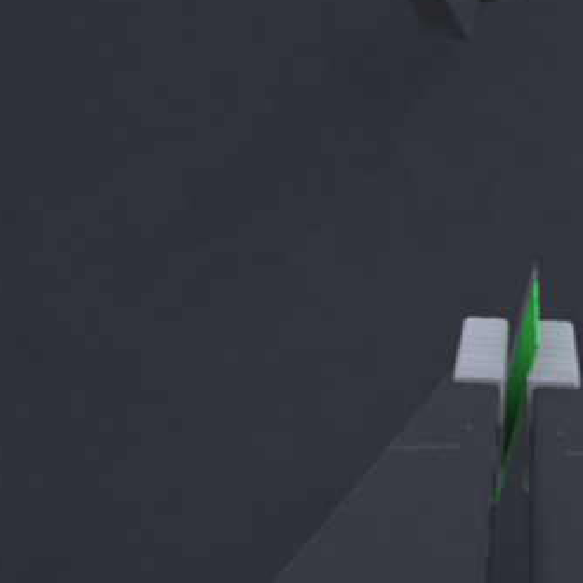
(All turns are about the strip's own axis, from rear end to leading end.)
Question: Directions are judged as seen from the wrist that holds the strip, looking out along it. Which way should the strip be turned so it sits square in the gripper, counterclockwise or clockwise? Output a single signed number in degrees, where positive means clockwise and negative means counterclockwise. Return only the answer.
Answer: -11
